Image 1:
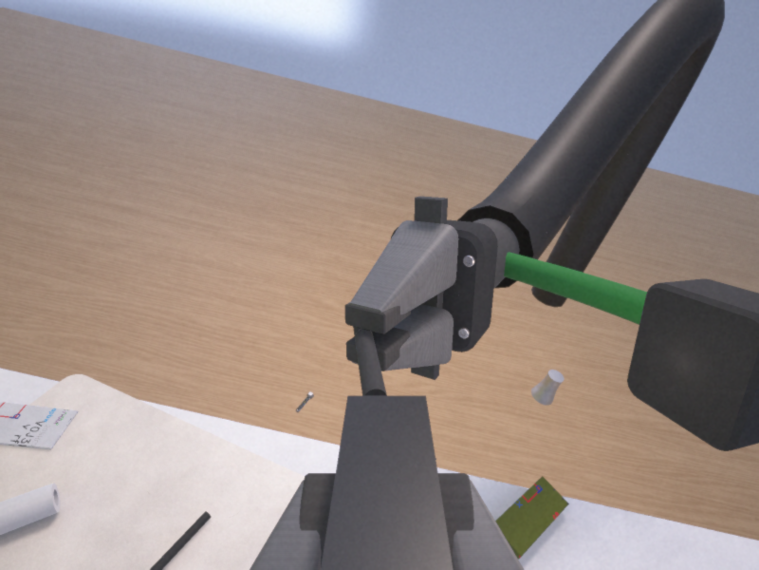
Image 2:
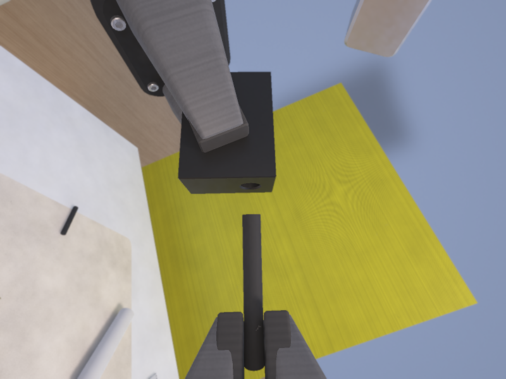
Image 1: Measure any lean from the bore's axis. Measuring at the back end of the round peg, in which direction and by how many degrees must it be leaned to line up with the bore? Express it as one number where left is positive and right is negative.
-7.9°
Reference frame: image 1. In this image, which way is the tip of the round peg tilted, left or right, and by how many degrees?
Right, 7.9 degrees
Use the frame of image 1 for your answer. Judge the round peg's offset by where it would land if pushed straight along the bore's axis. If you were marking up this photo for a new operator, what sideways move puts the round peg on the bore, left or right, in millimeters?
Right, 2.5 mm
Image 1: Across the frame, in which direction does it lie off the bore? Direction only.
left
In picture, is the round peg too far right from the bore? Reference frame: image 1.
No
